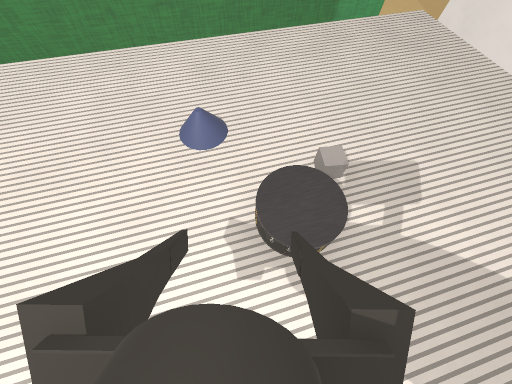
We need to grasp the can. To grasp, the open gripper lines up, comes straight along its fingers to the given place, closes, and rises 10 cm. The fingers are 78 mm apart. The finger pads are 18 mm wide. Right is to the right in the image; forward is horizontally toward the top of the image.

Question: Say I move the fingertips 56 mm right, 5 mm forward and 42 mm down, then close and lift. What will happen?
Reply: It slips out as the fingers close.
